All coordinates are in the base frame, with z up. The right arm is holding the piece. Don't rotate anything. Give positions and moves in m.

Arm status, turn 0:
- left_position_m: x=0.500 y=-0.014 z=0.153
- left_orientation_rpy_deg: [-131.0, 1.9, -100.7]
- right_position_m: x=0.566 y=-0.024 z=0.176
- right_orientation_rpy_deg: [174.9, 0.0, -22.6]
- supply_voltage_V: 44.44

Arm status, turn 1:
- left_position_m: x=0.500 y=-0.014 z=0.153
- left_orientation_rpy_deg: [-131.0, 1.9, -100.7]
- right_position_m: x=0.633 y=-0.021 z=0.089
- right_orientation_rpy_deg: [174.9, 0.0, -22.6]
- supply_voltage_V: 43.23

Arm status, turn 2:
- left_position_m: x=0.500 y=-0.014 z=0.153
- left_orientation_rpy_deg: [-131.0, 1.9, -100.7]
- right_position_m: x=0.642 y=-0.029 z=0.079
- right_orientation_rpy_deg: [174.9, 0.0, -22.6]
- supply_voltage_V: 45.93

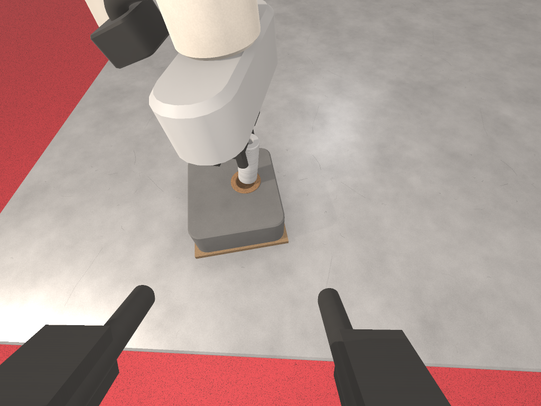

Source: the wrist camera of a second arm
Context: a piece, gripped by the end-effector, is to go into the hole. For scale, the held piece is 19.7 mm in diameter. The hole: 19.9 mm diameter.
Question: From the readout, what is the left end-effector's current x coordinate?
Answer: 0.500

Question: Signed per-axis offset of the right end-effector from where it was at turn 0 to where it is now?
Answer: x=0.076 y=-0.005 z=-0.097
